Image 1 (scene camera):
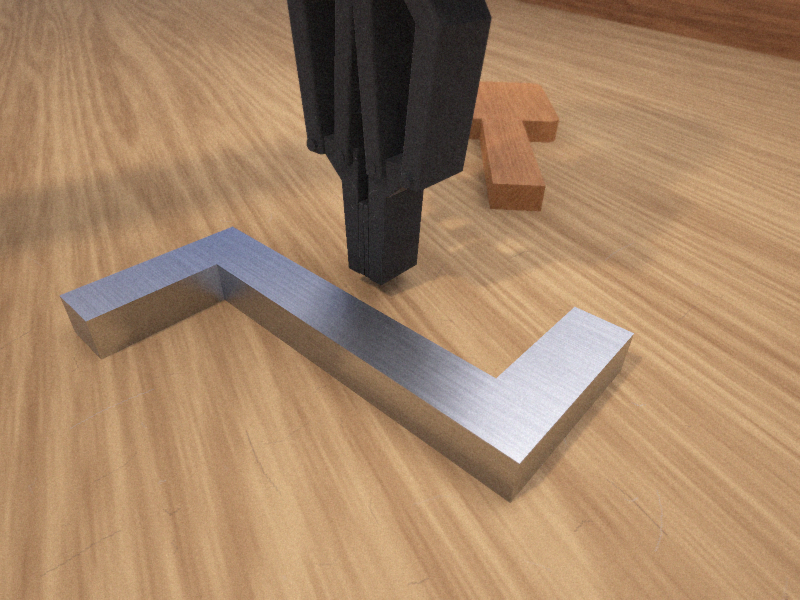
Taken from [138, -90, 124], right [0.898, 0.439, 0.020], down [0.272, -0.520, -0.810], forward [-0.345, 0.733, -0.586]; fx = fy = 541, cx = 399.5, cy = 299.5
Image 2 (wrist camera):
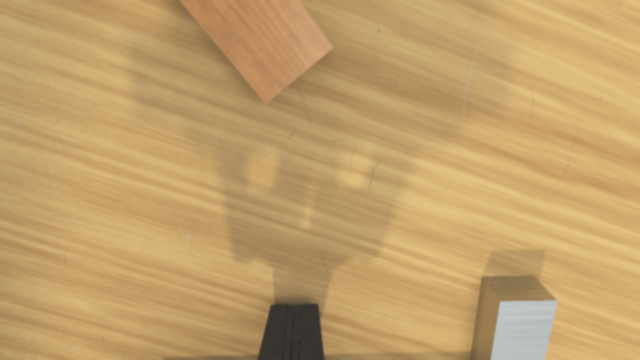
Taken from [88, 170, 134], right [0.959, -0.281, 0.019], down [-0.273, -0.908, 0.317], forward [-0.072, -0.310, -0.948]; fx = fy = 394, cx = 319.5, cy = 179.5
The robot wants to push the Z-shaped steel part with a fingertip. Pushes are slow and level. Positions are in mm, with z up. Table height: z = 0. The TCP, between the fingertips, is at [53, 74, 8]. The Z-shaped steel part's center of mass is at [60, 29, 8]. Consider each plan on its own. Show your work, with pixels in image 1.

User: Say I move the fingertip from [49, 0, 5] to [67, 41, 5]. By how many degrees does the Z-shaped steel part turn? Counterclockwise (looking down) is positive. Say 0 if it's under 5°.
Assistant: Center of mass: [339, 333]
Path: [264, 383] to [376, 326]
Looking along the push, its line passes 2 mm right of the center of mass.
That leaves almost no lever to turn it.
Answer: 0

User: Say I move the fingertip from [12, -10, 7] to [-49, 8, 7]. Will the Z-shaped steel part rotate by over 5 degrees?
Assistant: Center of mass: [339, 333]
Path: [147, 360] to [63, 281]
Looking along the push, its line passes 50 mm left of the center of mass.
Pushing on the left turns it clockwise.
Answer: Yes

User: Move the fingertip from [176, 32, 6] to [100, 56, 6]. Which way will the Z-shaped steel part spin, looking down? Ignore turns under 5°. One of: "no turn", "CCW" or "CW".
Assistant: Center of mass: [339, 333]
Path: [717, 457] to [479, 326]
Looking along the push, its line passes 39 mm right of the center of mass.
Pushing on the right turns it counterclockwise.
Answer: CCW

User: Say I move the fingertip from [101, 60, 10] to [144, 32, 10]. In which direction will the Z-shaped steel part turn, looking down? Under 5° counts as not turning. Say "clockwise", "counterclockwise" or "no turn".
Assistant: Center of mass: [339, 333]
Path: [487, 312] to [597, 407]
Looking along the push, its line passes 49 mm left of the center of mass.
Pushing on the left turns it clockwise.
Answer: clockwise

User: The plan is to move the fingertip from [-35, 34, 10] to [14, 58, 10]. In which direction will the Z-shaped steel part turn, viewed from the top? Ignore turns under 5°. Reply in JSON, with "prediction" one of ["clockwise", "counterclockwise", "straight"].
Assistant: Center of mass: [339, 333]
Path: [142, 254] to [280, 256]
Looking along the push, its line passes 46 mm left of the center of mass.
Pushing on the left turns it clockwise.
Answer: {"prediction": "clockwise"}
